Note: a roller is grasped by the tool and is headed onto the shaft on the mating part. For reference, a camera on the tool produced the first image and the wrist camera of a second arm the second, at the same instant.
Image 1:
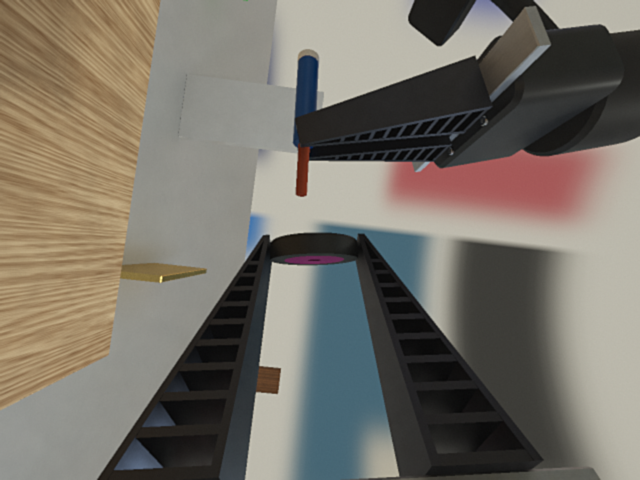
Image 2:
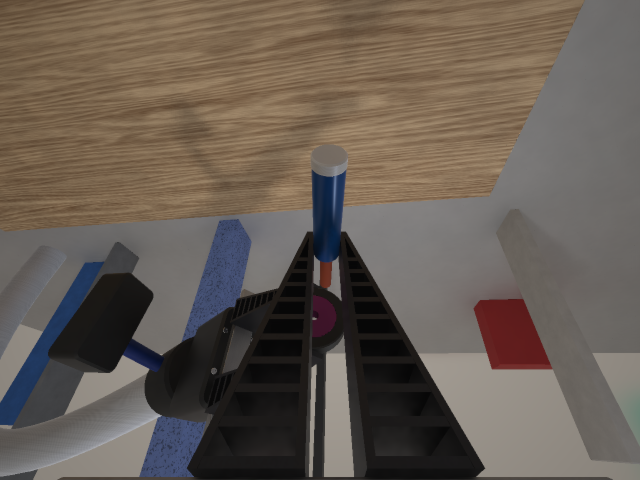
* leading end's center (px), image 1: (313, 241)
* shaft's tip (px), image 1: (301, 195)
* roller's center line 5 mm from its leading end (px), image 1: (314, 251)
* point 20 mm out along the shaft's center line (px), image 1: (299, 230)
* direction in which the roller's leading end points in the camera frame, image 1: [-0.02, -0.98, 0.20]
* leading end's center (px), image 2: (313, 315)
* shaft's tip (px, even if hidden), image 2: (325, 283)
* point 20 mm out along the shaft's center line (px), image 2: (325, 299)
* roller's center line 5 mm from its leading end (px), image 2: (313, 318)
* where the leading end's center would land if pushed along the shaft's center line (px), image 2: (312, 295)
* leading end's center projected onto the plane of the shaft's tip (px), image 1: (316, 191)
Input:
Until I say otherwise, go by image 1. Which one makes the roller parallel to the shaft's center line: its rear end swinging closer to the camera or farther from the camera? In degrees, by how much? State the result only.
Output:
farther, 1°
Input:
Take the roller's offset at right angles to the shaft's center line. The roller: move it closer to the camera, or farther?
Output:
Farther
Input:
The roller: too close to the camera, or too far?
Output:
Too close
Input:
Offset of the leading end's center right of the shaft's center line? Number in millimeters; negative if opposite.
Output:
8.0
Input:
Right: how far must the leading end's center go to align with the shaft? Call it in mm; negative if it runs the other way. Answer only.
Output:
-8.0
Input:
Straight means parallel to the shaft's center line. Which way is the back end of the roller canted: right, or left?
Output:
It's canted right.
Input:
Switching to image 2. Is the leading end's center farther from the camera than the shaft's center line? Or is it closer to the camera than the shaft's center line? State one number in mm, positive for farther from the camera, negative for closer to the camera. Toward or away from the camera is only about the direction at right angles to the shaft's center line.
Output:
-7.8
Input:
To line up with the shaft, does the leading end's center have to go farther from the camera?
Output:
yes
